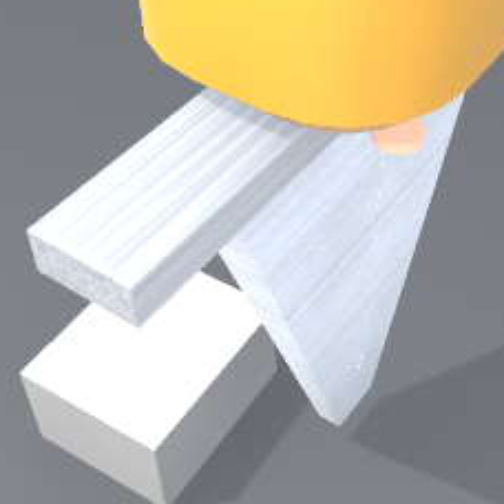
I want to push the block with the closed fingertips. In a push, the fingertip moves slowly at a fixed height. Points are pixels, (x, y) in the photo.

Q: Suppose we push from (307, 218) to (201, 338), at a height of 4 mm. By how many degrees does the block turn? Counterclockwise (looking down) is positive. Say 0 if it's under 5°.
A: 0
